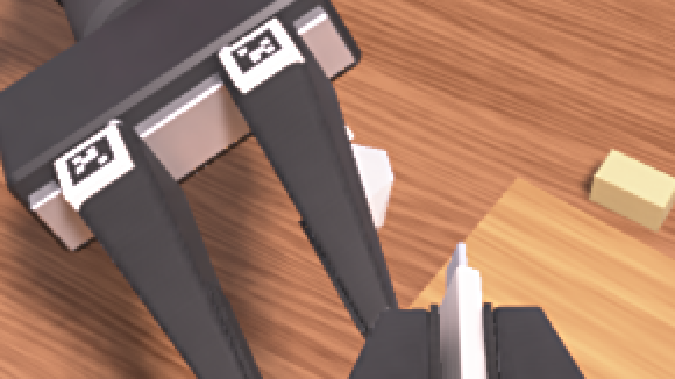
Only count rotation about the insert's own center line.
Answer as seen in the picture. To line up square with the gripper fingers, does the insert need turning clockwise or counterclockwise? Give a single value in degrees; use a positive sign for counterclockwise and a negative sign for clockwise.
23
